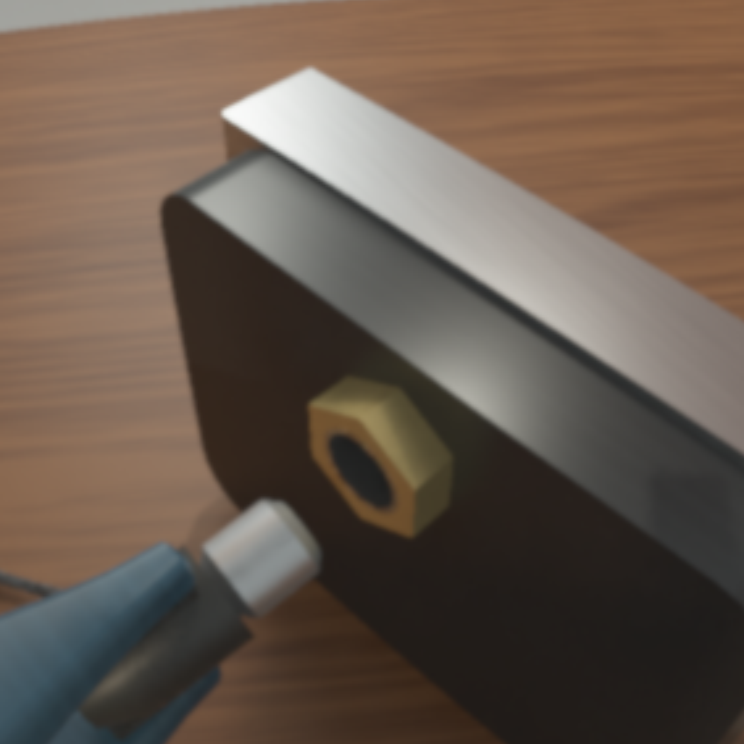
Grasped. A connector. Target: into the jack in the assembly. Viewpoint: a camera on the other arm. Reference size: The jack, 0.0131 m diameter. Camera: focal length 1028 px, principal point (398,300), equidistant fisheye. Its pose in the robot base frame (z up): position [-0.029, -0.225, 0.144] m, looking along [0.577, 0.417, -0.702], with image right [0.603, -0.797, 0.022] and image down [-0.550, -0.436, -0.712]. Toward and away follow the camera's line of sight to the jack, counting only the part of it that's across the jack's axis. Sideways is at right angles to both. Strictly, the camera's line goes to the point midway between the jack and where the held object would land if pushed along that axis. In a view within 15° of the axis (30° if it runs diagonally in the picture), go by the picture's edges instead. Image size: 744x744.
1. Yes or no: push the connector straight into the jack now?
No. Tilt the connector's back end 13.8° toward the camera, pivoting on its tip. Shift the connector 1.0 mm up in the image and 0.8 mm toward the camera. Then guide it straight in.

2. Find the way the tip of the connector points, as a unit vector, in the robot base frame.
[0.95, -0.24, 0.21]

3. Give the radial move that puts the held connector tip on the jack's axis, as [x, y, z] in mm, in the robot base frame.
[0.1, 0.5, 1.2]

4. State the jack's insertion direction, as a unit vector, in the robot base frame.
[0.99, -0.12, 0.00]

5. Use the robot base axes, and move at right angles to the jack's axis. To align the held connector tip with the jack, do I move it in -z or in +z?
+z

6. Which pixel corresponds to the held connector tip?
(300,528)

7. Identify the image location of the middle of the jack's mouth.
(360,471)

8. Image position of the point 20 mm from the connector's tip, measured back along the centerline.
(184,617)

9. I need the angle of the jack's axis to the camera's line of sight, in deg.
66.0

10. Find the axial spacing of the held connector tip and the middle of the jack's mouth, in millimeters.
11.9

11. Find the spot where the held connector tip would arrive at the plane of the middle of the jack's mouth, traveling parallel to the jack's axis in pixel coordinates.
(363,478)

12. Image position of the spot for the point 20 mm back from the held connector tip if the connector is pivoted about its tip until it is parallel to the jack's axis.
(187,616)

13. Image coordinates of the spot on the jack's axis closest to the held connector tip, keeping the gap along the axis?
(297,521)
